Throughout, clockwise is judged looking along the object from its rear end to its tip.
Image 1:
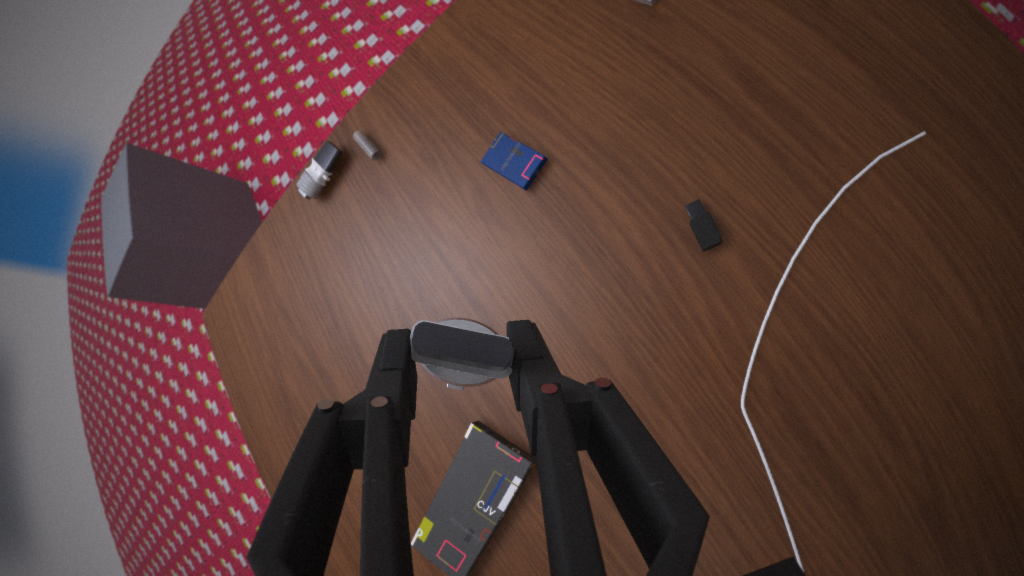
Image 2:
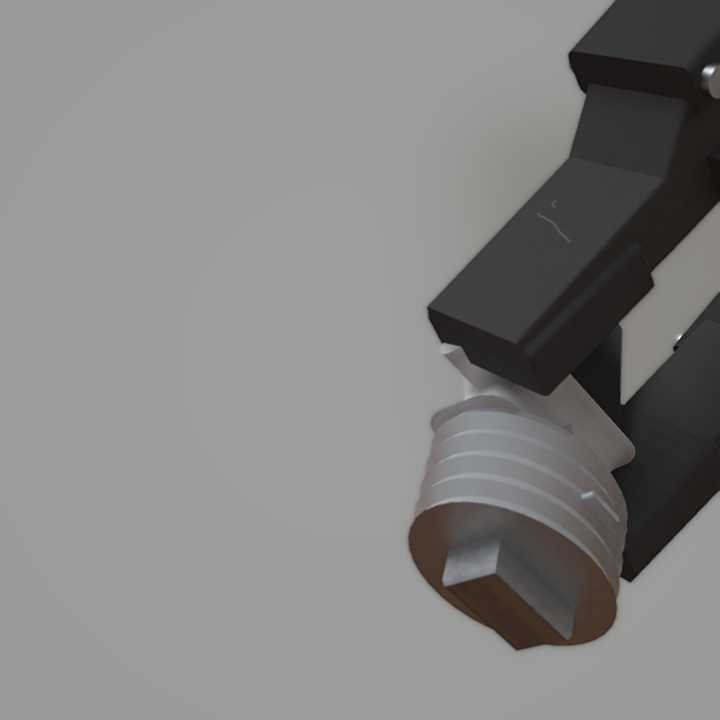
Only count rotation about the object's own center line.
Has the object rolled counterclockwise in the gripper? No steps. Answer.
No

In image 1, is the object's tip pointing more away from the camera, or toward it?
Away
